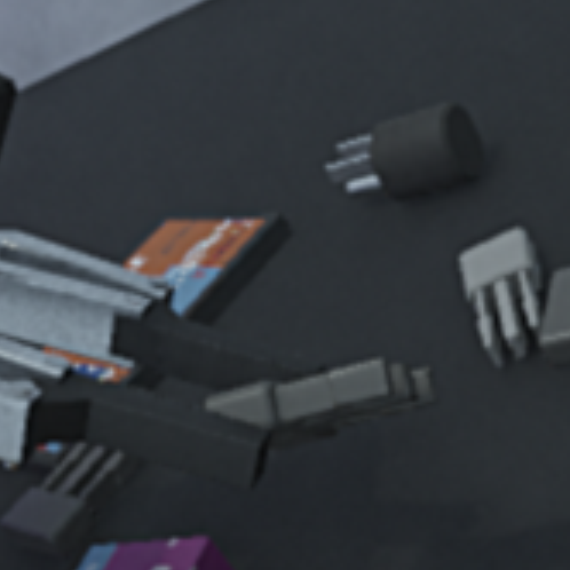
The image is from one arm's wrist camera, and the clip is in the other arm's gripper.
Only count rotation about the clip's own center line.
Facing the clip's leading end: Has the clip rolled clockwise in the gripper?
yes
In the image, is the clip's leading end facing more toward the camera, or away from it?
toward
